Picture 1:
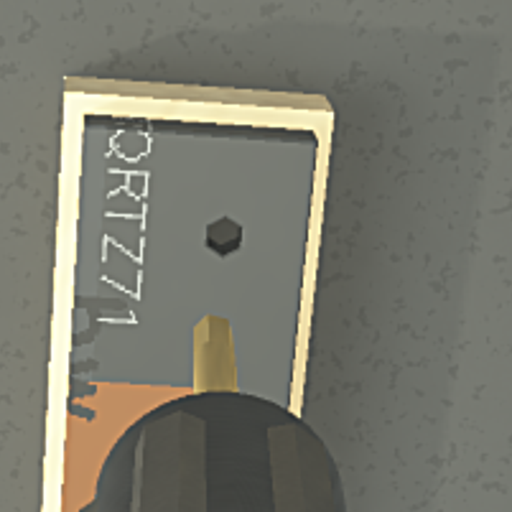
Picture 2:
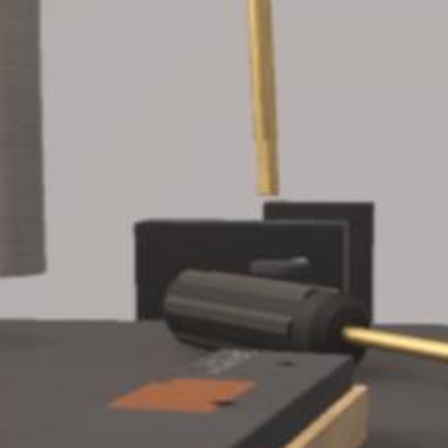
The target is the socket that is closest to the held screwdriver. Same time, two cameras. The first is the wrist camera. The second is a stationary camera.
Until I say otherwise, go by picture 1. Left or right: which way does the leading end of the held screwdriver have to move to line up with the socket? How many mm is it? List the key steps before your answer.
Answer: Leading end at [213, 332], socket at [225, 237]
Gap along the axis ≈ 31.5 mm
Pushed straight in, it lands at [198, 254]
Its miss has a component of 30.2 px left
Scale that way ≈ 8.36 px/mm
Offset = 30.2 / 8.36 = 3.6 mm
Answer: Right, 3.6 mm

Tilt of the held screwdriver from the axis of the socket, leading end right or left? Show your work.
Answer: Leading end at [213, 332]
50 mm back along its center line: [218, 506]
If it were straight, that would be at [248, 508]
The difference has a component of 28.2 px left
At about 11.89 px/mm, that's 28.2 / 11.89 = 2.4 mm
Its tail end leans asin(2.4 / 50) = 3° that way, so its leading end points right
Answer: Right

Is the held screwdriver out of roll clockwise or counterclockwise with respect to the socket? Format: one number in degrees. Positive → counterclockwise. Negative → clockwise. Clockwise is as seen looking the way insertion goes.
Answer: 20

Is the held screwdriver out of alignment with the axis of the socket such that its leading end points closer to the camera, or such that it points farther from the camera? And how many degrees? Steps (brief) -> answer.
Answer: If it were straight, the held screwdriver would be seen about 17° from end-on
It's seen about 17° from end-on
Its tail end leans 17 - 17 = 0°
Answer: 0 deg

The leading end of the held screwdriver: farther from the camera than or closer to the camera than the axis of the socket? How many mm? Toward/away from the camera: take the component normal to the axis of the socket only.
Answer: Farther, 1.3 mm
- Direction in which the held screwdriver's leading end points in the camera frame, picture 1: [0.00, -0.44, 0.90]
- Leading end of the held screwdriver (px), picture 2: [268, 195]
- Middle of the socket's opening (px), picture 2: [288, 363]
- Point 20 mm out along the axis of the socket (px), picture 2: [288, 257]
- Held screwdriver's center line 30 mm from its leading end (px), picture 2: [260, 27]
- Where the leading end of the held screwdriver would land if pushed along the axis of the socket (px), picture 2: [269, 364]
